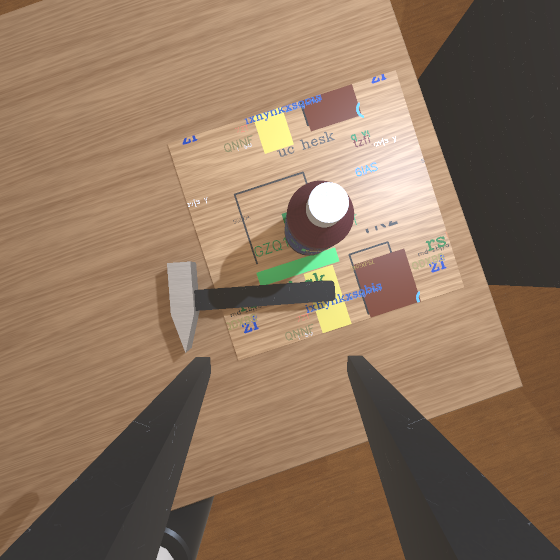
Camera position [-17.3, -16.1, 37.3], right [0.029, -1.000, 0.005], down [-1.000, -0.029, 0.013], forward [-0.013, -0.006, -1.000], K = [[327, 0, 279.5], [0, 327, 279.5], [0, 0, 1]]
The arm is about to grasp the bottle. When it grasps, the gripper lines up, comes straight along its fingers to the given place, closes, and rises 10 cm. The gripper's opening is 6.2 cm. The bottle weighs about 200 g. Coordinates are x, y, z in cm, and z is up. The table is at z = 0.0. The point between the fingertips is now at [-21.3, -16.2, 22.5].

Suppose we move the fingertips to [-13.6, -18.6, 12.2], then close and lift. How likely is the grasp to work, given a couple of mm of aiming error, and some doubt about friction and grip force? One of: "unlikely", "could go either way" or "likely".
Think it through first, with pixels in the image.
Open fingertips: [271, 228] and [352, 228]
Their height above the table: 12.2 cm
Way in: clear.
The fingers overlap it by 1.3 cm from their tips.
They only catch its edge, so the first finger pushes it aside.
Answer: unlikely
